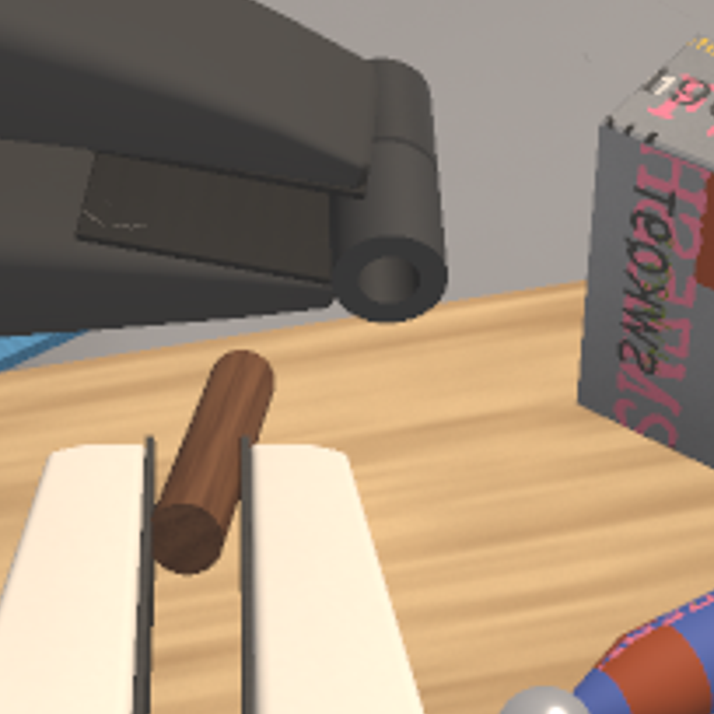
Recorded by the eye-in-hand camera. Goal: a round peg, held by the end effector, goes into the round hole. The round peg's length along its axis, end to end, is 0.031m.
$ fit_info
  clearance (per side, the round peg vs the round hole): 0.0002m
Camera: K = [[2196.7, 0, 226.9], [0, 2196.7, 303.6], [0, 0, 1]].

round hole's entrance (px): [389, 280]
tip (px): [242, 380]
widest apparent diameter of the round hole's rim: 62 px
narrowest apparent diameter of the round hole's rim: 46 px
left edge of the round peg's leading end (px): [210, 380]
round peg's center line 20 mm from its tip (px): [207, 477]
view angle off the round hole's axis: 41.2°
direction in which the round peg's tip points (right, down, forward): [0.13, -0.32, 0.94]
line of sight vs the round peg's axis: 21.9°
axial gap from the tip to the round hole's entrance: 25.6 mm
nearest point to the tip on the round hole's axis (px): [402, 480]
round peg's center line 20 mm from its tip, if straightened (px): [240, 567]
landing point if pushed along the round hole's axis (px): [245, 183]

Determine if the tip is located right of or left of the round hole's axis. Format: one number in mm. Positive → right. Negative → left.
-12.9

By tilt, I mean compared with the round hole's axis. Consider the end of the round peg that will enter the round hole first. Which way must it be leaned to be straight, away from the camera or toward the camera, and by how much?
Toward the camera, 23.3°

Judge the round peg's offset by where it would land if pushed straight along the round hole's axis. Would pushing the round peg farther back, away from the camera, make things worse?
No
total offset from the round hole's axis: 17.7 mm
